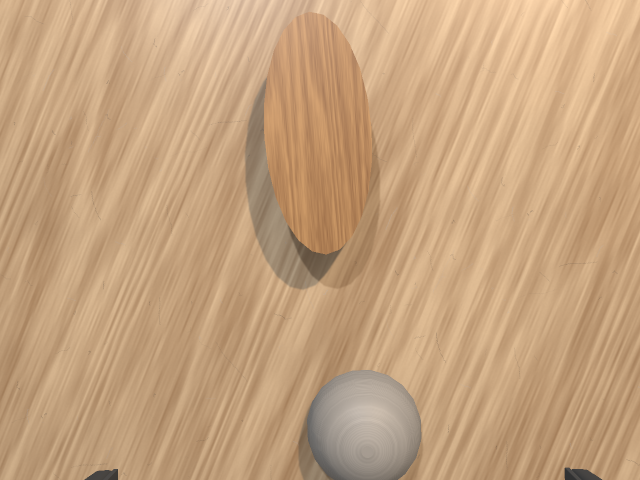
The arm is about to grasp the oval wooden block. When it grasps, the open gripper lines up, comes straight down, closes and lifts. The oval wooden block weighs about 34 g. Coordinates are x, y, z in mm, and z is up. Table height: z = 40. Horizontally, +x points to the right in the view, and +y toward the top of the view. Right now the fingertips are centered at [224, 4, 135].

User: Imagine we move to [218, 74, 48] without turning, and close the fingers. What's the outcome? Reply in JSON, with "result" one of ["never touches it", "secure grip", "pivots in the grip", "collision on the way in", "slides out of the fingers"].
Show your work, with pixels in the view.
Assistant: Open fingertips: [199, 203] and [447, 198]
Their height above the table: 8 mm
Way in: clear.
The fingers overlap it by 10 mm from their tips.
Width at the pads: 36 mm
Once gripped, the pads press on it about 15° from head-on.
Weight: about 34 g
Center of mass: [318, 137], 26 mm horizontally from the middle of where it's gripped
The pads can hold that.
Answer: {"result": "secure grip"}

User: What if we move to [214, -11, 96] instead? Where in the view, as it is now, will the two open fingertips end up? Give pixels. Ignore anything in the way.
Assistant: [143, 460] and [470, 459]

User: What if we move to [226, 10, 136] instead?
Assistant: [122, 451] and [571, 449]

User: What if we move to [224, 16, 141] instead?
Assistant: [105, 437] and [578, 435]

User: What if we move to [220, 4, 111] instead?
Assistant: [142, 434] and [507, 433]

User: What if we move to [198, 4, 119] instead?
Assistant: [48, 445] and [431, 444]
